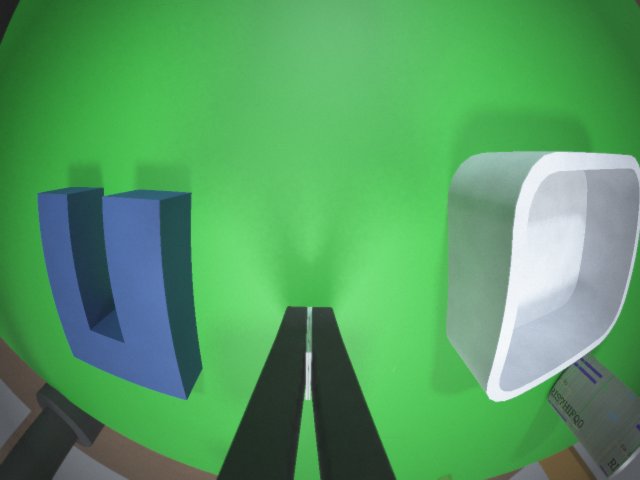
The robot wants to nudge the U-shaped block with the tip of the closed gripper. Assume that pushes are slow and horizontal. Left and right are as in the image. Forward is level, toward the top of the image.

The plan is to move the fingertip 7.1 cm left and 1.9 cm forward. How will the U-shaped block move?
It slides, and turns counterclockwise by about 5° (seen from above).

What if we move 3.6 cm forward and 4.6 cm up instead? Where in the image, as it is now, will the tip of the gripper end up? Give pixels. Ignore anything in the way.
(303, 315)
